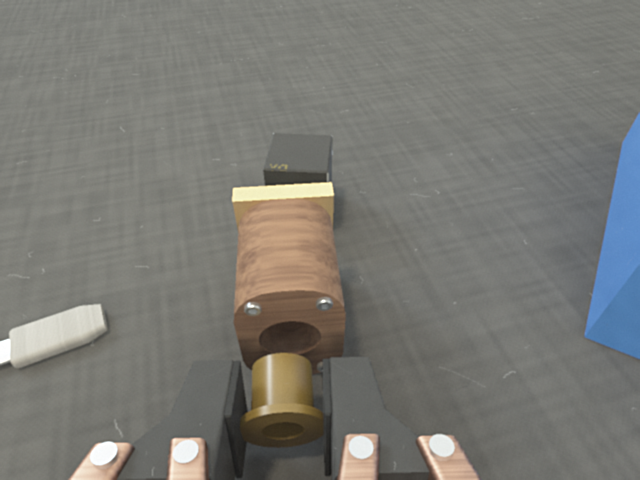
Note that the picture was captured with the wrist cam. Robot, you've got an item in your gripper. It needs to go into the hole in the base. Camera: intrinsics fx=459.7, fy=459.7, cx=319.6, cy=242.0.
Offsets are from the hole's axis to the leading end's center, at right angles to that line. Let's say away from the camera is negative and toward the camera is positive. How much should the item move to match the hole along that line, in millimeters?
+2 mm

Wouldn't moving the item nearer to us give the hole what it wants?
Yes

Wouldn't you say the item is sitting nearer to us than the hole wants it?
No

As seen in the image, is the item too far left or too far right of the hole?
Too far left

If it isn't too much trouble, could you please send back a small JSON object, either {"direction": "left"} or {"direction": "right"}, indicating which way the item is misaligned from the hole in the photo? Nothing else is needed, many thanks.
{"direction": "left"}

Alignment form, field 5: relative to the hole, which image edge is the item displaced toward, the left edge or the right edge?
Left edge
